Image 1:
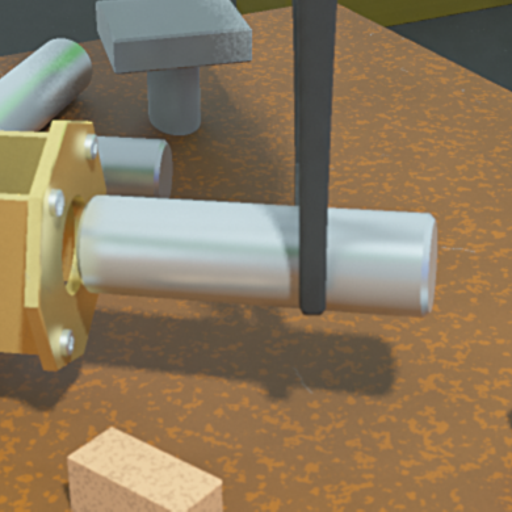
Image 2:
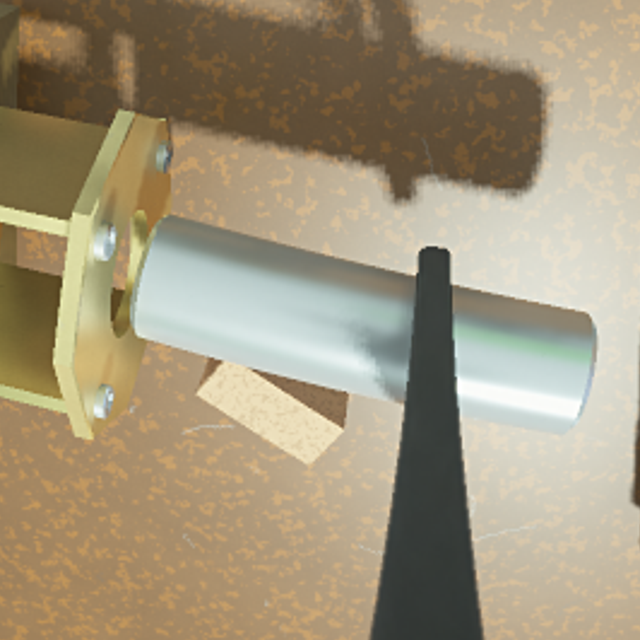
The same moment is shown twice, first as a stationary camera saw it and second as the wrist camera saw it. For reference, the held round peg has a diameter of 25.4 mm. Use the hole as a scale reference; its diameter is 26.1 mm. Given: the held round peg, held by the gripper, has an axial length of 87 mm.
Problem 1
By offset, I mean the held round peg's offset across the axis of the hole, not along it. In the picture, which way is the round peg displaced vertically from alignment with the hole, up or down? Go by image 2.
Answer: Up
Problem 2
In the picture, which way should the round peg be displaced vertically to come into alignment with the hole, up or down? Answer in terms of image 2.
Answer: Down
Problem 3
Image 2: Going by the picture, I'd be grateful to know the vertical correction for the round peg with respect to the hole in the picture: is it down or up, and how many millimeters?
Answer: Down, 0.8 mm
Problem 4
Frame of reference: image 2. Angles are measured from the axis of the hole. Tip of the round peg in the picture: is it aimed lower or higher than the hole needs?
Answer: higher
